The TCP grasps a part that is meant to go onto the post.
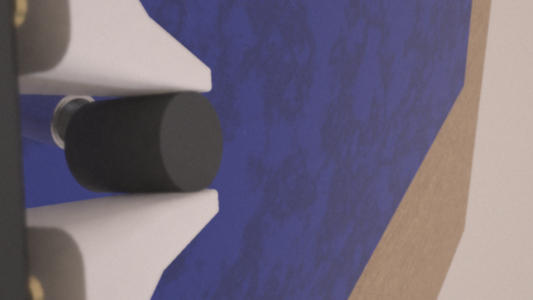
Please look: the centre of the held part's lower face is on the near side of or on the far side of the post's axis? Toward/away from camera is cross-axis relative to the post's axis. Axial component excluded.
near side
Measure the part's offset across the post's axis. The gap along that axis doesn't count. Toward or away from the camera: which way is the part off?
Toward the camera
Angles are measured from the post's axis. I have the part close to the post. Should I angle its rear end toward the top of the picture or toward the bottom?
Bottom
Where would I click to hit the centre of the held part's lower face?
(101, 146)
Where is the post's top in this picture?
(77, 122)
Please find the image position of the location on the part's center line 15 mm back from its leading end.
(155, 143)
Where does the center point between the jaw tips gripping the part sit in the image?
(181, 142)
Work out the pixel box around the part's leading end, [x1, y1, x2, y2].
[63, 100, 133, 192]
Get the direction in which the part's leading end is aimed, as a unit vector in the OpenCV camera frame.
[-0.89, 0.05, 0.46]
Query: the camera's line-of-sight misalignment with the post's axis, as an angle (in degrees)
42
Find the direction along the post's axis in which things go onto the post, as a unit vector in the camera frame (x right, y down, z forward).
[-0.87, -0.21, 0.46]
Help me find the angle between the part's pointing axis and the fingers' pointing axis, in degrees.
90
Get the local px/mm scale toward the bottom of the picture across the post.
4.4
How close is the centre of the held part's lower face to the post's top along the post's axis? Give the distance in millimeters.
12.0 mm
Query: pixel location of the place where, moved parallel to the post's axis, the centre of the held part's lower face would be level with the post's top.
(63, 135)
